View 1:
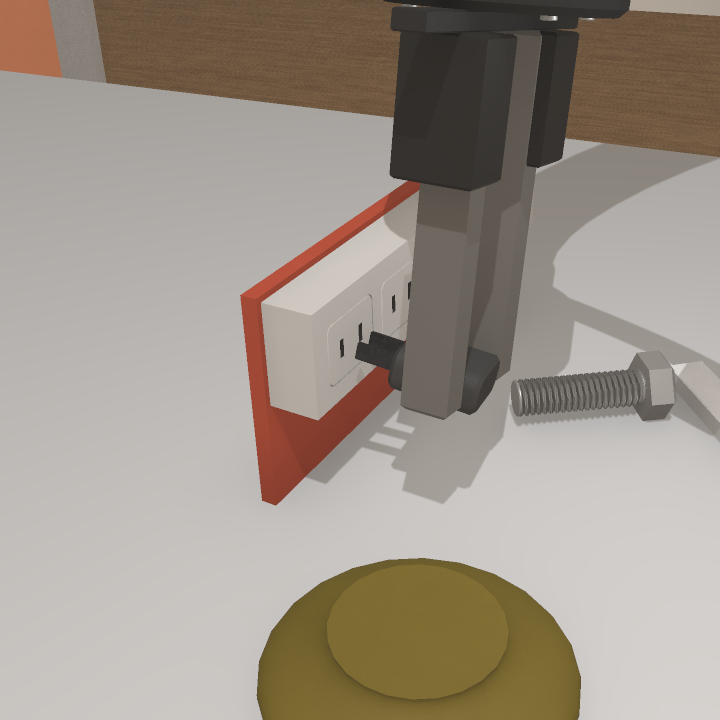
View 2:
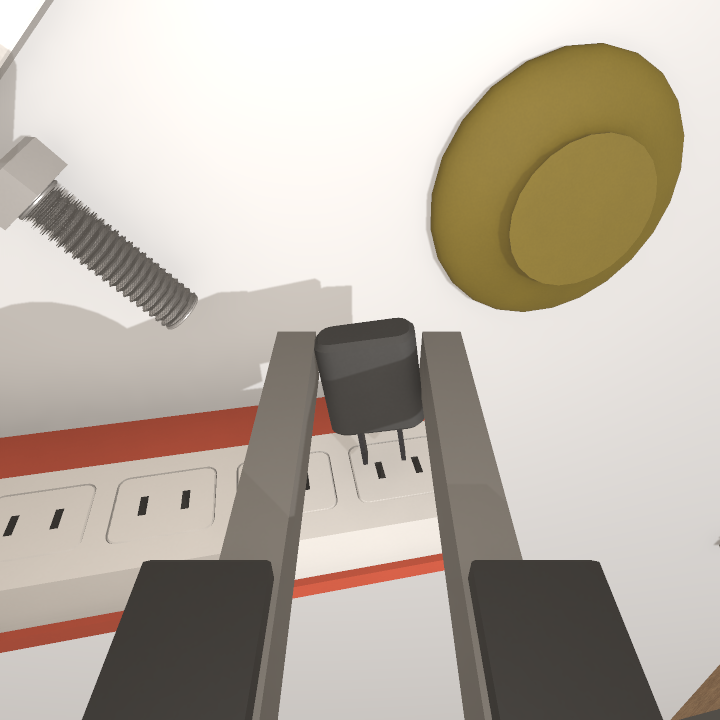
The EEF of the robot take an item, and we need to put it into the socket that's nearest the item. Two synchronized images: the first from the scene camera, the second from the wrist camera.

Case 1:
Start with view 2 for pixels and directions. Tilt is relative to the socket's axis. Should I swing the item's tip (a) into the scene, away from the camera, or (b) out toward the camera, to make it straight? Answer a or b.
a

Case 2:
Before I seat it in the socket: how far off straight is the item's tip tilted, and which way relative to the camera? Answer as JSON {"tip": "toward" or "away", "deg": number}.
{"tip": "toward", "deg": 7}

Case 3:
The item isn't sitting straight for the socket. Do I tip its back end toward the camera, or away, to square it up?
Toward

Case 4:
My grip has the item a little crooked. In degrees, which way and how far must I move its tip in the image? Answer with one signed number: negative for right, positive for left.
9°

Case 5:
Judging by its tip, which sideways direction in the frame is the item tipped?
Right

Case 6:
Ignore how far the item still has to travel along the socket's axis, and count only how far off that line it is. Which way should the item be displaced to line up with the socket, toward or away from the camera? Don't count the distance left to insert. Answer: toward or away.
toward

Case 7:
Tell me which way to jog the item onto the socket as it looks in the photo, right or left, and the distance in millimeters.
Right, 5 millimeters

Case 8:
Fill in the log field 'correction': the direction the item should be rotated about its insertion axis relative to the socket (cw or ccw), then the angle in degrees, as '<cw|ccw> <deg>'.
ccw 11

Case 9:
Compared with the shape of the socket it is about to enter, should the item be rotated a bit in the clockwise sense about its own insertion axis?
No
